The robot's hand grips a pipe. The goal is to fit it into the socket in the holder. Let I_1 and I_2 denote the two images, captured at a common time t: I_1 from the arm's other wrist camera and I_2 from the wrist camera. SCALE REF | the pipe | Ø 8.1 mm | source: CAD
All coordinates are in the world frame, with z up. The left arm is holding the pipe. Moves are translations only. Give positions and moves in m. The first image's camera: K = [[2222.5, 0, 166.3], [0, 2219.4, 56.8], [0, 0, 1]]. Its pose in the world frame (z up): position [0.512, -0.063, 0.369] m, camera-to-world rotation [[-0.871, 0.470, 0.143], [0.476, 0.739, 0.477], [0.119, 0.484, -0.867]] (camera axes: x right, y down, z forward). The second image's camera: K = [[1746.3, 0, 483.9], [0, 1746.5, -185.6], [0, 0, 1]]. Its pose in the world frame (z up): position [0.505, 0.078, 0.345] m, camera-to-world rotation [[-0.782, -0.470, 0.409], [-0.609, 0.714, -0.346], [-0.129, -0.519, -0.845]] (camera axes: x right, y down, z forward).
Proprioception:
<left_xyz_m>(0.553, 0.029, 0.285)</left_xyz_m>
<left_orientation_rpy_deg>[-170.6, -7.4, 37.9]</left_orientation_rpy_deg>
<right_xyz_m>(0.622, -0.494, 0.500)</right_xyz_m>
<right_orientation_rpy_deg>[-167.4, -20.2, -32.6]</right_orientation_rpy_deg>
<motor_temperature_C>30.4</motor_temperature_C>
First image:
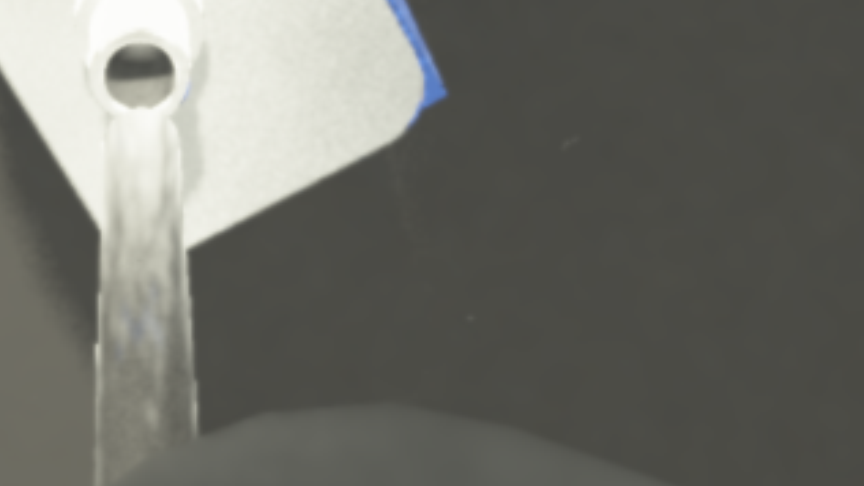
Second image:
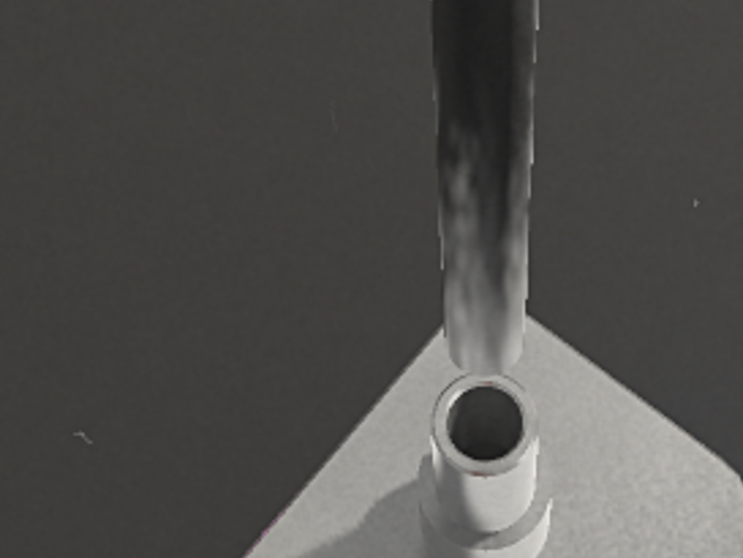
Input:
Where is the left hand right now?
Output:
(0.553, 0.029, 0.285)
